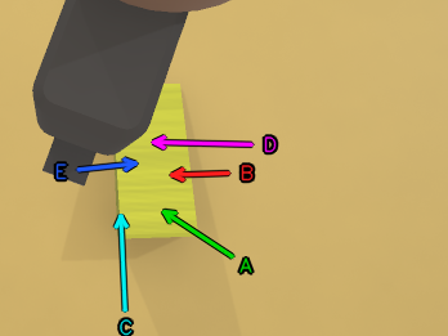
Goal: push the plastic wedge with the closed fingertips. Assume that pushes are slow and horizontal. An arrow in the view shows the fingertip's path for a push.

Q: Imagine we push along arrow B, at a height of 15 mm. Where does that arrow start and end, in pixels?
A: From (228, 173) to (172, 174)

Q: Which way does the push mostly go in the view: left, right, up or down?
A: left

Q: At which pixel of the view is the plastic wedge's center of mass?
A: (152, 178)

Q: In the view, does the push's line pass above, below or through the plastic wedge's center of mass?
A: Through it

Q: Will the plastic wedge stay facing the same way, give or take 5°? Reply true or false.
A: true
